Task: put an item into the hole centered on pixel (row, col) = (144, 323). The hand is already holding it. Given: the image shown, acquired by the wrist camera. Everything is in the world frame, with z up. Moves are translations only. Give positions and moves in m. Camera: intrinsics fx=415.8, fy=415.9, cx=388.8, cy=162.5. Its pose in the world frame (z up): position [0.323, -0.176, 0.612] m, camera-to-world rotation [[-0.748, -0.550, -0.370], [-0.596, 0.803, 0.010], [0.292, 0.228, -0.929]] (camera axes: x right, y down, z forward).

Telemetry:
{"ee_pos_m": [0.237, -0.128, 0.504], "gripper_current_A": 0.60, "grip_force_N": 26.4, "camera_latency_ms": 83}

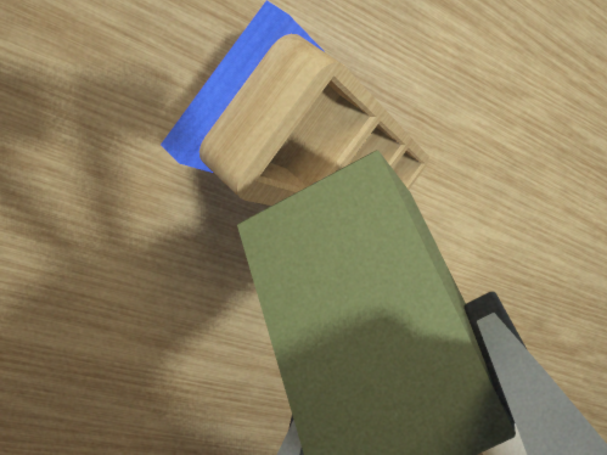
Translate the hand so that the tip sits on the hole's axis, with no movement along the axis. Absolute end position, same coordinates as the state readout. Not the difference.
[0.211, -0.139, 0.476]
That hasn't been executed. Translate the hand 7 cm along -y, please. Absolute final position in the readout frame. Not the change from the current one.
[0.237, -0.198, 0.504]
